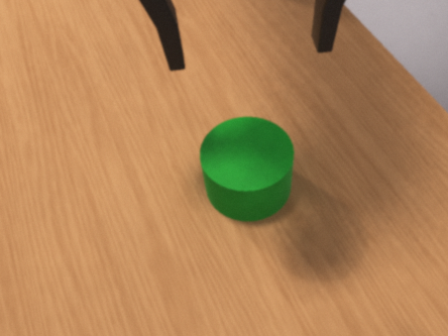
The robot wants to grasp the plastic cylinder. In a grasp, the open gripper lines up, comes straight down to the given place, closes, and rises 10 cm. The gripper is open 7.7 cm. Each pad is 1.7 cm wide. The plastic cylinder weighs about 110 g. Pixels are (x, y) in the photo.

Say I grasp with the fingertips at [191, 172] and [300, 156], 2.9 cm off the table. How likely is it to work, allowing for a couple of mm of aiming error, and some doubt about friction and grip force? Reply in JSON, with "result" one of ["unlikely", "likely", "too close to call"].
{"result": "likely"}
